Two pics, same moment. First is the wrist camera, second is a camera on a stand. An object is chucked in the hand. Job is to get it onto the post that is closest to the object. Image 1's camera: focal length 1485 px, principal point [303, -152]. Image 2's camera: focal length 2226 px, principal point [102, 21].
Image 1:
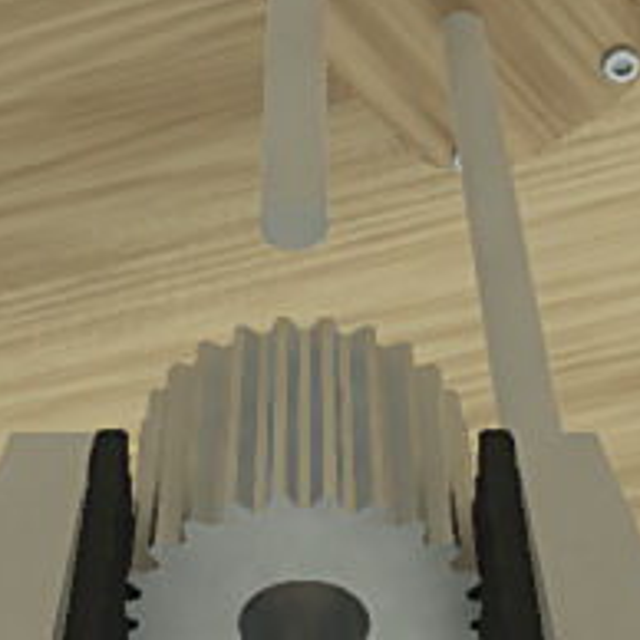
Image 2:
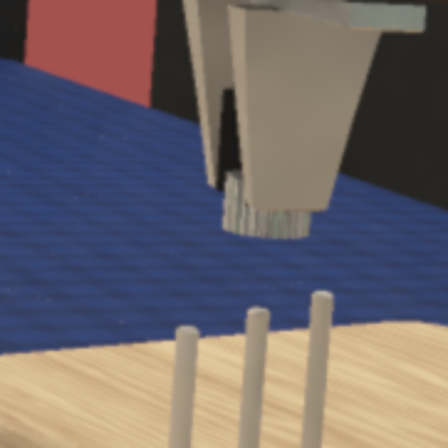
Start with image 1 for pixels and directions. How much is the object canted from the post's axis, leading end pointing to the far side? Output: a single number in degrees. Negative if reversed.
0
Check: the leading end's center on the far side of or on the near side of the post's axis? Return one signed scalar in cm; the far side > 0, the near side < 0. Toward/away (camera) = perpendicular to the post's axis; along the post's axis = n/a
0.06
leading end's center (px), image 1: [304, 439]
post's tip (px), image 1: [294, 230]
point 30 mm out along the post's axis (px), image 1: [290, 595]
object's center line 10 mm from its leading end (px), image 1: [304, 581]
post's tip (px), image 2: [258, 309]
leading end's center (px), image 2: [265, 230]
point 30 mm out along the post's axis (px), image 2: [268, 183]
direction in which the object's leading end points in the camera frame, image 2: [-0.07, 0.99, 0.08]
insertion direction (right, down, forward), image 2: [-0.07, 0.99, 0.08]
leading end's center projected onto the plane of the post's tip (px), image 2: [260, 308]
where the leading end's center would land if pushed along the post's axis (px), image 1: [304, 236]
